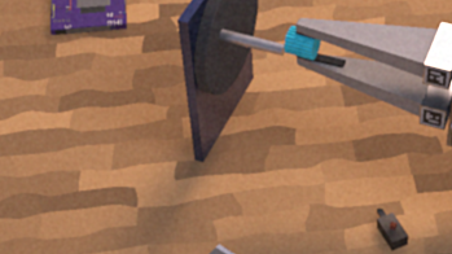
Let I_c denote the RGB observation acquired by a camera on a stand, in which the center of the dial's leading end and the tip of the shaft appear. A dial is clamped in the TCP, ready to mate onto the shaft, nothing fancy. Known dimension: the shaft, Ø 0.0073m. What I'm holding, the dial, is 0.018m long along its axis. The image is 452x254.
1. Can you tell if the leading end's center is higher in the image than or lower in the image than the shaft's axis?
higher
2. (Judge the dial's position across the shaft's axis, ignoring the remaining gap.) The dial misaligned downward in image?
No
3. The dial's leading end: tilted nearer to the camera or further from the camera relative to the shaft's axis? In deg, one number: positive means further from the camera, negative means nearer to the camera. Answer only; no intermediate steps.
0.8
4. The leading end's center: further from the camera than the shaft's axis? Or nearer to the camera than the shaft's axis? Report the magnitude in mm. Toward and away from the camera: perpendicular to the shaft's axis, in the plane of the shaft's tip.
Unclear from this view: somewhere between 7 mm nearer and 5 mm further. I'd look again from closer, or from another side.
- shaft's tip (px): [283, 50]
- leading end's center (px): [289, 39]
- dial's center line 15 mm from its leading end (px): [311, 45]
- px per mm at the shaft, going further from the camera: 0.5
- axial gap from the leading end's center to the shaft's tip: 2 mm
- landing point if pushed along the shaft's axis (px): [286, 38]
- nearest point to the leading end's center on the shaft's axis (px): [286, 51]
